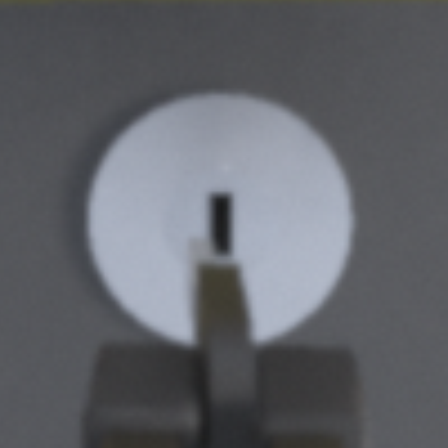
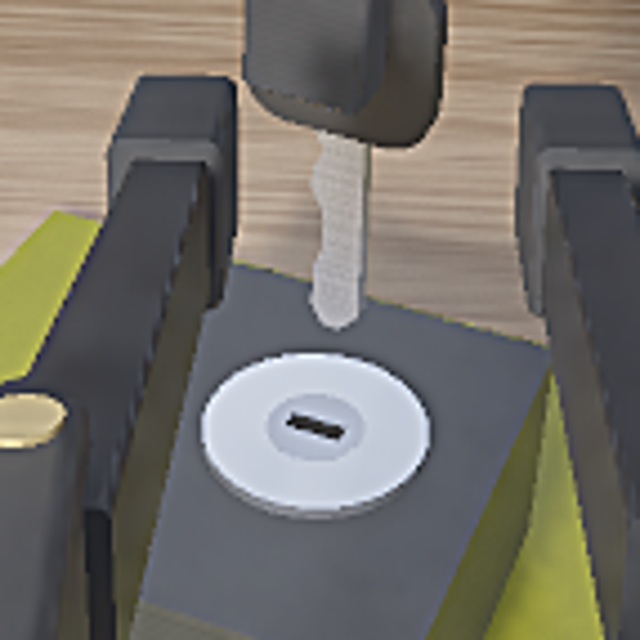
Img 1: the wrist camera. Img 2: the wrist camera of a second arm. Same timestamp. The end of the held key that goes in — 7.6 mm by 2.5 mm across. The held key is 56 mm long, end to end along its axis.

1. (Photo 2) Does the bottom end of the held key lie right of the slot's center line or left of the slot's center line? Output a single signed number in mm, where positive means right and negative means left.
1.7

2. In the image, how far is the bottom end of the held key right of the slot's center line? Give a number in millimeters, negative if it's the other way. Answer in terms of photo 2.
1.7

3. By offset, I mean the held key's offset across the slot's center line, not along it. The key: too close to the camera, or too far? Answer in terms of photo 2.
Too far

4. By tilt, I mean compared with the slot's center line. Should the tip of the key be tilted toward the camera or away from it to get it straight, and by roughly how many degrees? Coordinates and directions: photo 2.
Toward the camera, 4.0°

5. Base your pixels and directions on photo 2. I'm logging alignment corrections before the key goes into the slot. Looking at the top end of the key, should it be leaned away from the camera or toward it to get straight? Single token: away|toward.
away

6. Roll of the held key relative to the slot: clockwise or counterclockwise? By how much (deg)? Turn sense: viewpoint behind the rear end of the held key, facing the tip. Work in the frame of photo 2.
1.6° clockwise
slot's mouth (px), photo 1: (220, 224)
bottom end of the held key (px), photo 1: (197, 264)
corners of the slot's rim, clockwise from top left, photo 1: (207, 192), (232, 191), (232, 256), (208, 257)
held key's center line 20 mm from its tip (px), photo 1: (206, 326)
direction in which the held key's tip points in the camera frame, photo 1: [-0.08, -0.41, 0.91]
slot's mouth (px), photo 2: (315, 427)
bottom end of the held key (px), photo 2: (333, 320)
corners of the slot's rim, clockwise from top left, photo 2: (293, 412), (346, 428), (338, 441), (284, 425)
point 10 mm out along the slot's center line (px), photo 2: (318, 371)
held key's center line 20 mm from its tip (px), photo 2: (337, 203)
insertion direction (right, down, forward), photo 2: [-0.07, 0.82, 0.56]
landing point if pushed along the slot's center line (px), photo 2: (328, 418)
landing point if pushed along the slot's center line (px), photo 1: (200, 217)

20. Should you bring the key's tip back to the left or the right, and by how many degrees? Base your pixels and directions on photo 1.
The right, 4.0°

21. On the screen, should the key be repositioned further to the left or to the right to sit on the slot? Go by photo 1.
It should be repositioned further to the right.

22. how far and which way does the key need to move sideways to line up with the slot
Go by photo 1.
2.4 mm right
